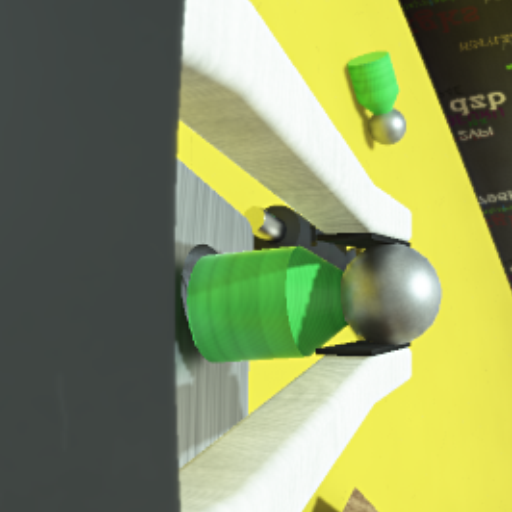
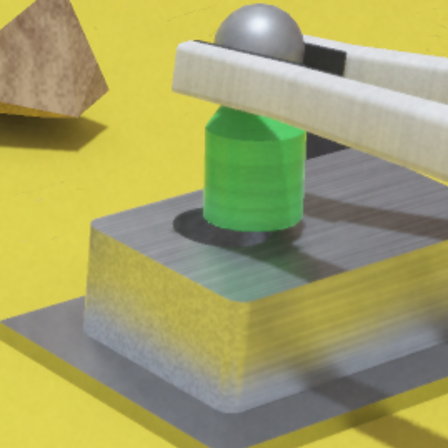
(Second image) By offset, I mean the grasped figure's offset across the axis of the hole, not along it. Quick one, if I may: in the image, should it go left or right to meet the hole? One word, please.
left
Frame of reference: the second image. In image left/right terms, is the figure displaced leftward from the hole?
No
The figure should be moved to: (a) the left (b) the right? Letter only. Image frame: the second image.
a
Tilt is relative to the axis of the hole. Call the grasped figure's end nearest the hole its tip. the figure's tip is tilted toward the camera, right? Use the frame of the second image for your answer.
yes
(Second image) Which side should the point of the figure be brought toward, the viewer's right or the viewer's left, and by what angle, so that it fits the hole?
The viewer's left, 3°
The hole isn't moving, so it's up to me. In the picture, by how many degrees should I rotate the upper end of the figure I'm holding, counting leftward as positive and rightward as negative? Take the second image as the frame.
-3°
